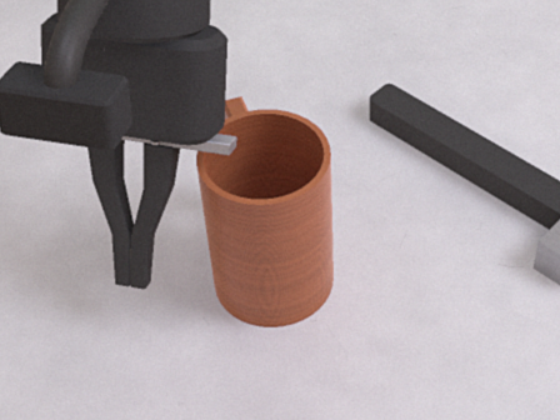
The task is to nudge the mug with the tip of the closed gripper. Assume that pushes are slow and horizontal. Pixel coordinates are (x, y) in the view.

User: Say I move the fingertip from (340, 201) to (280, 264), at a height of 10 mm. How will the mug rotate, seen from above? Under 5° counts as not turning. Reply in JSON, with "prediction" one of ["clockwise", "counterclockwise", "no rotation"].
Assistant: {"prediction": "clockwise"}
